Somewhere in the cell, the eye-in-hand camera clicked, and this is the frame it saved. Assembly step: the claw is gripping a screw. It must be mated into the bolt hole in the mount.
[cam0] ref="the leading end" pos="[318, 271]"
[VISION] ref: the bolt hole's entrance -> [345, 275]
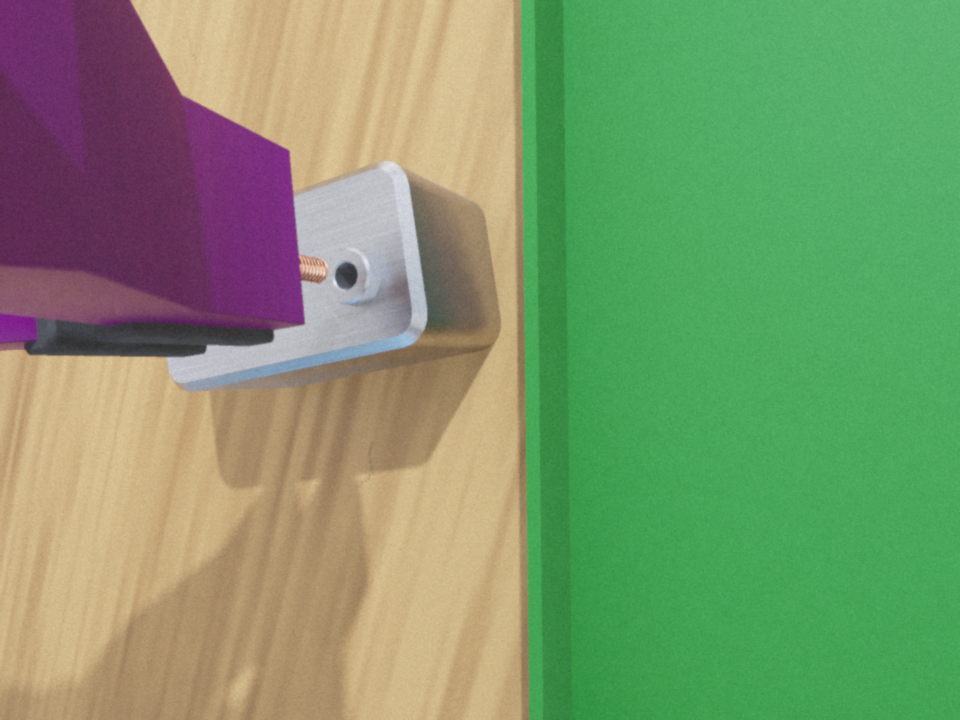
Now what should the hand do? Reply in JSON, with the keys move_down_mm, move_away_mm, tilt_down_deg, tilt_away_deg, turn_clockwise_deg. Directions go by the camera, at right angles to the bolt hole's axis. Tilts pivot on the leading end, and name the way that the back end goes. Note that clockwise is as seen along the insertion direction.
{"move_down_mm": -0.1, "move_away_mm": -0.1, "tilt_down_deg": 0, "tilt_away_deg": 0, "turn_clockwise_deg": 0}

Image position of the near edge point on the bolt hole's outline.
[356, 278]

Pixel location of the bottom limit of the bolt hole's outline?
[342, 289]

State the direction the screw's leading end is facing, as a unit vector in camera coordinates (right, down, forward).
[0.42, 0.00, 0.91]

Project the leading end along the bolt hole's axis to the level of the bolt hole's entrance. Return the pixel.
[344, 276]
